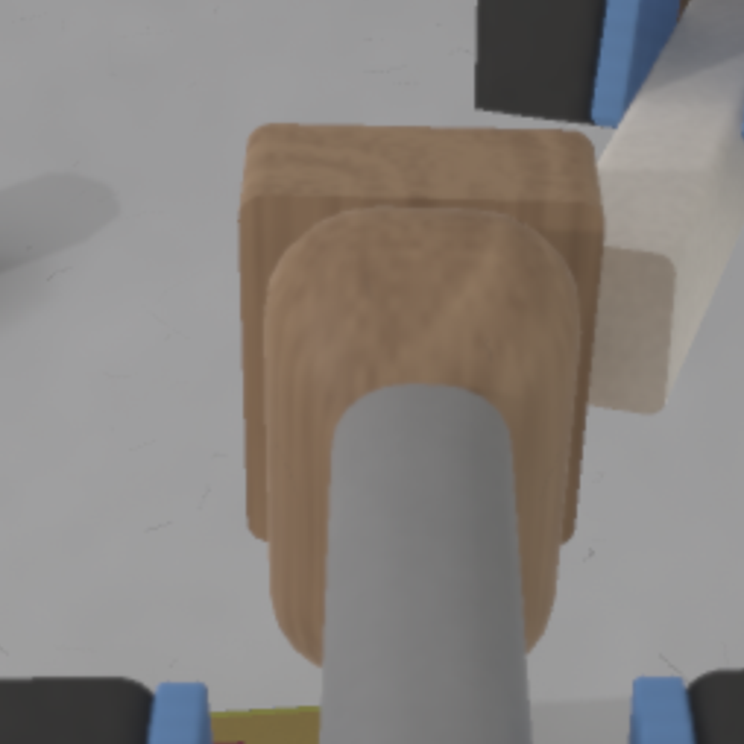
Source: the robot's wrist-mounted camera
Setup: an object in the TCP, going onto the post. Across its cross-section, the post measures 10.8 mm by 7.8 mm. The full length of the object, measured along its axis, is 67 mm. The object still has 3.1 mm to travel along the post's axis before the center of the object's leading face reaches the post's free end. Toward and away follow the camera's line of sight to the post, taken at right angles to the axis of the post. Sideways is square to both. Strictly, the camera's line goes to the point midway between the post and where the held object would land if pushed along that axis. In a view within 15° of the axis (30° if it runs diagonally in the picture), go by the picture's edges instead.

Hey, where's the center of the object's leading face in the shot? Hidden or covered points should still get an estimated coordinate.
(415, 303)
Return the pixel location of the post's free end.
(606, 329)
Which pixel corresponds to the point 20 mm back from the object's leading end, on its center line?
(417, 500)
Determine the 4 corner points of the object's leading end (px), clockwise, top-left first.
(246, 120), (596, 127), (564, 465), (254, 459)
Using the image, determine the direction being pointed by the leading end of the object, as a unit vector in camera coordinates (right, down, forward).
[0.00, -0.68, 0.74]
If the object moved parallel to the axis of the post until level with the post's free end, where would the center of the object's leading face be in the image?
(431, 278)
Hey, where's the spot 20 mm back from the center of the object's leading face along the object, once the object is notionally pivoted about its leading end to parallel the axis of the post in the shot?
(297, 486)
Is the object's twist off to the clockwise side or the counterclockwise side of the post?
clockwise
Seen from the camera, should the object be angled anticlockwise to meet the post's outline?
Yes
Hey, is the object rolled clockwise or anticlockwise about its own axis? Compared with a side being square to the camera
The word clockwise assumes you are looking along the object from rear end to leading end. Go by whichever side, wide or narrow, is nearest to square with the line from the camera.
Clockwise
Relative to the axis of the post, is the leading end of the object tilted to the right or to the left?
Left
